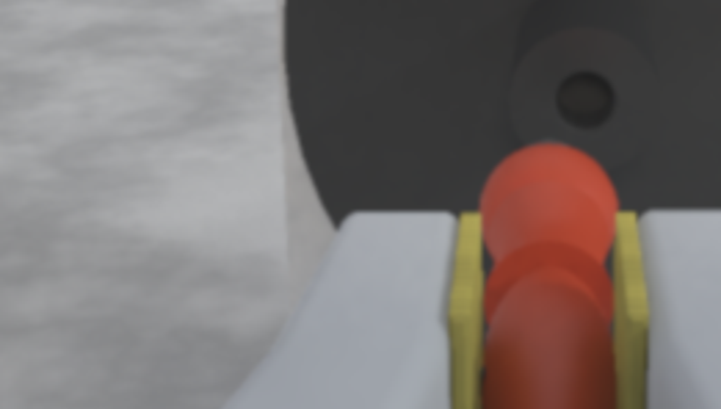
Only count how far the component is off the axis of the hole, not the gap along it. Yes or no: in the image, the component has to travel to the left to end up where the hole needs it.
No
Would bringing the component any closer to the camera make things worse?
No
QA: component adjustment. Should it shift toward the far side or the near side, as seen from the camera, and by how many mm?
Near side, 1.0 mm
